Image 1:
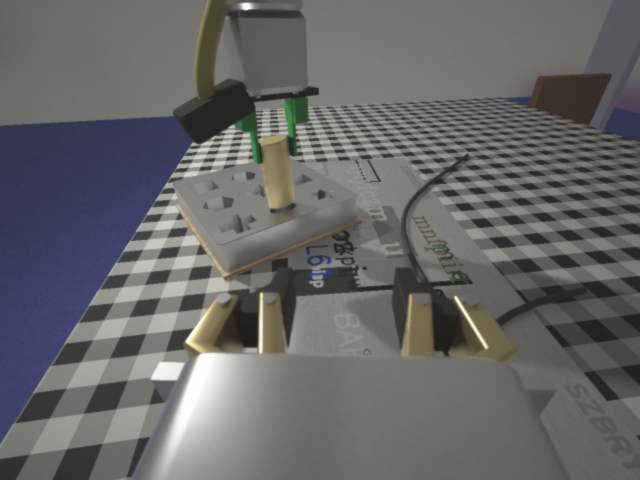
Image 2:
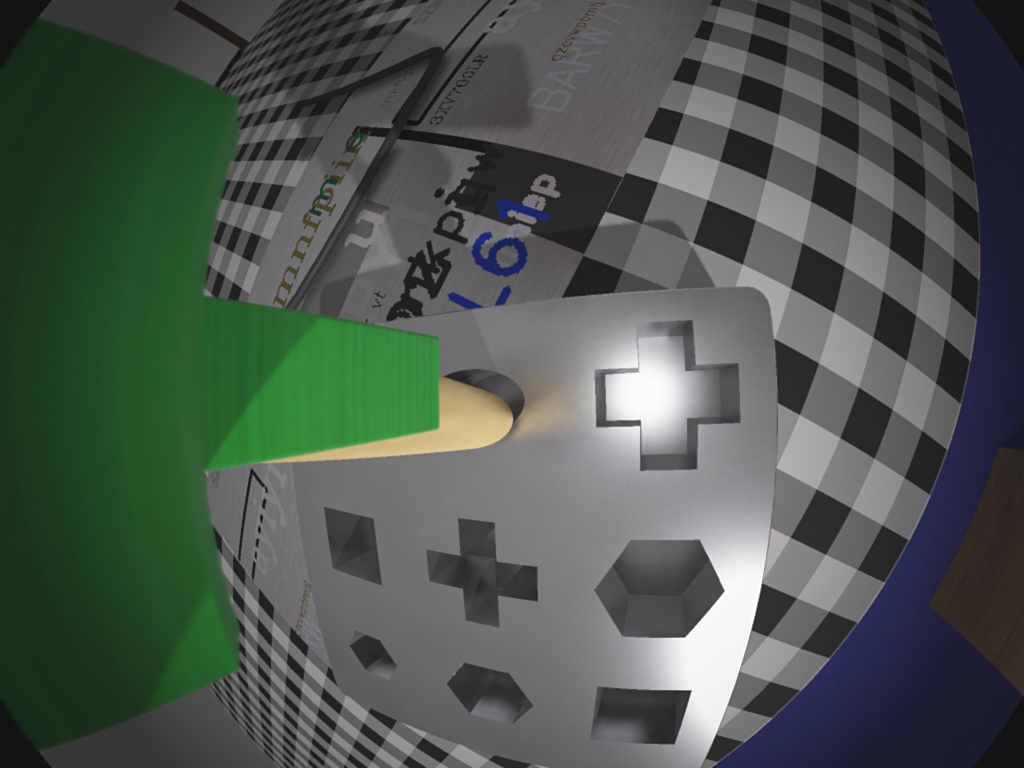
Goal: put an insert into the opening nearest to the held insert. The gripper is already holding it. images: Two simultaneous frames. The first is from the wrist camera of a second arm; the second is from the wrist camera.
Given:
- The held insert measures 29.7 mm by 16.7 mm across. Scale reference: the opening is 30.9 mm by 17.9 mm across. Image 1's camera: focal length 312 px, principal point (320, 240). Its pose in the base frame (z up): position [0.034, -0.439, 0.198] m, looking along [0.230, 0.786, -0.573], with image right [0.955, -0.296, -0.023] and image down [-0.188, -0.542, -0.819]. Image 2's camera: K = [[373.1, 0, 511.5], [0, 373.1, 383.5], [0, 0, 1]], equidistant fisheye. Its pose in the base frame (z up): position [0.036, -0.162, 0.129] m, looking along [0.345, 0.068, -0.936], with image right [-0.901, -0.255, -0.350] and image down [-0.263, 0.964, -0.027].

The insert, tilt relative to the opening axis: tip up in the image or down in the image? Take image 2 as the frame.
down

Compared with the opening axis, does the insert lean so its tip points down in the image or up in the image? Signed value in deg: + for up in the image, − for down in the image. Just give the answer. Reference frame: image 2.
-5

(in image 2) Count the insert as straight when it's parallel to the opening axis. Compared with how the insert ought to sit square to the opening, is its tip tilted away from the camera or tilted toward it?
Away from the camera

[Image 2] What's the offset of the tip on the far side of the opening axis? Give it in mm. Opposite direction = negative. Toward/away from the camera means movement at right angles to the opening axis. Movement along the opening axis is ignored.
2

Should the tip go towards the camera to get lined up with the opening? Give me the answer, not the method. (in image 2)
yes

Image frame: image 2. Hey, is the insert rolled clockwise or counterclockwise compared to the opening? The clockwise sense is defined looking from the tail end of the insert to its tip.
clockwise

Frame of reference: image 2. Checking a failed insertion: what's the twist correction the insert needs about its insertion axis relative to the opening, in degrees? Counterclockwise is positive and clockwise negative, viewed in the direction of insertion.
2°

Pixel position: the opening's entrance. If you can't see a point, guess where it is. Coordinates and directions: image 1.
(283, 207)

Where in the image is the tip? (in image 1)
(282, 203)

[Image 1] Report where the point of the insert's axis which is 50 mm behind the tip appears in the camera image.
(275, 160)

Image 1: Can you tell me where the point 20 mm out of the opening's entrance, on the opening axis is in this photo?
(281, 190)

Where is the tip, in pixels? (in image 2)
(460, 417)

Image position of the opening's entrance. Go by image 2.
(471, 401)

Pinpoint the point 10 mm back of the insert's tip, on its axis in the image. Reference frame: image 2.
(444, 416)

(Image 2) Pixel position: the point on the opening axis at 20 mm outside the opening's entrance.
(432, 403)

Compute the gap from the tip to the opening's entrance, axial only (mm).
3 mm

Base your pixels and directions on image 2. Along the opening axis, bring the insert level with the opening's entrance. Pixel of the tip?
(466, 417)

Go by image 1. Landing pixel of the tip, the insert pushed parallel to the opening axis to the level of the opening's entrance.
(282, 205)

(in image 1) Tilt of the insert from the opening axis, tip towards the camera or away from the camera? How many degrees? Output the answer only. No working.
away, 7 degrees
